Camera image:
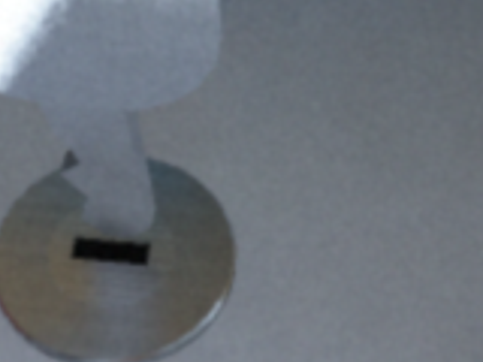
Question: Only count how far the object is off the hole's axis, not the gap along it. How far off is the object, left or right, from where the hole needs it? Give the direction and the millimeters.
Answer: 1.2 mm right
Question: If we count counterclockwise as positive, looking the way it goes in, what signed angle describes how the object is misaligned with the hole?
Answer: -6°
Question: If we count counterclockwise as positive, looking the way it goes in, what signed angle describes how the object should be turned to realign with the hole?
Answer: 6°
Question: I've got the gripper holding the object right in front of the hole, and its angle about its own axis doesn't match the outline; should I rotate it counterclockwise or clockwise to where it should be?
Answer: Rotate it 6° counterclockwise.
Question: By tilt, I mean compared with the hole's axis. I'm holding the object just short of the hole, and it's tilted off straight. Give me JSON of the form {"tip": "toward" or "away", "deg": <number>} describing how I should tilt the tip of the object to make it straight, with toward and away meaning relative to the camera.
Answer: {"tip": "toward", "deg": 5}
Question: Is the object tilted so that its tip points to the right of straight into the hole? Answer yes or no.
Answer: yes
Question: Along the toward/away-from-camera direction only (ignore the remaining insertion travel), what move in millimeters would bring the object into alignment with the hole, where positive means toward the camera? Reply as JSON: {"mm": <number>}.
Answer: {"mm": 1.4}
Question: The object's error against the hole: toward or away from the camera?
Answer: Away
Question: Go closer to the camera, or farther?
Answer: Closer.
